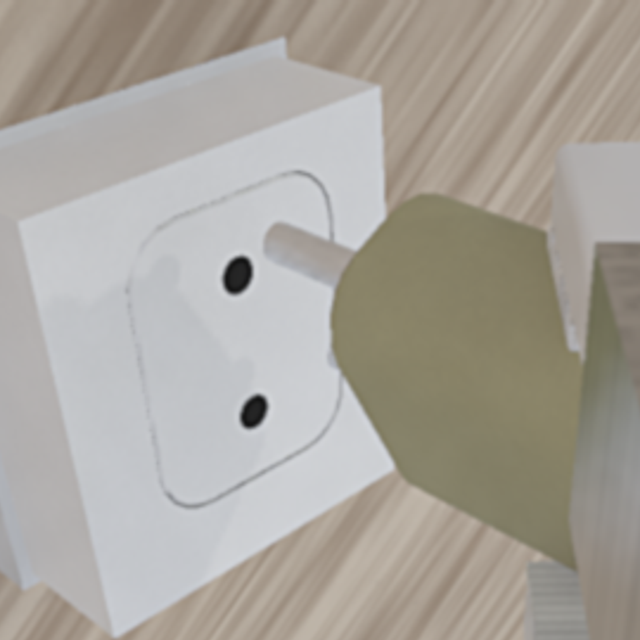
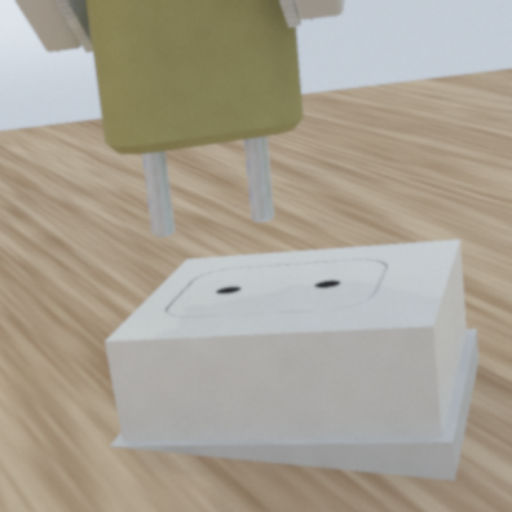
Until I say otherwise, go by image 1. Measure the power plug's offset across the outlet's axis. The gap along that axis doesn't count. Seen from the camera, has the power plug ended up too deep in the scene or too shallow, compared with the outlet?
Too shallow
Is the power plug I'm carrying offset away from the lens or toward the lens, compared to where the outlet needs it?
It's offset toward the lens.
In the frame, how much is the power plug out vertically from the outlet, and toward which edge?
8 mm, toward the top edge
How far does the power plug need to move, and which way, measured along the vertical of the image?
8 mm toward the bottom
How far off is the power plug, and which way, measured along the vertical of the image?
8 mm toward the top
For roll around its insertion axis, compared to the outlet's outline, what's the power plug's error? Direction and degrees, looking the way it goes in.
Counterclockwise 27°
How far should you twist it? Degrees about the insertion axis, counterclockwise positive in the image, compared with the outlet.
-27
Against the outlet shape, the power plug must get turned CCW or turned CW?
CW
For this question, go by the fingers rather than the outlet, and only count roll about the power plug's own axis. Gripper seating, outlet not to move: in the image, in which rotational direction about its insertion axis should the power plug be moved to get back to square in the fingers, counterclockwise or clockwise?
Clockwise
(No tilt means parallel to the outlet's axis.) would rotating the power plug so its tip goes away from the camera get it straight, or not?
yes
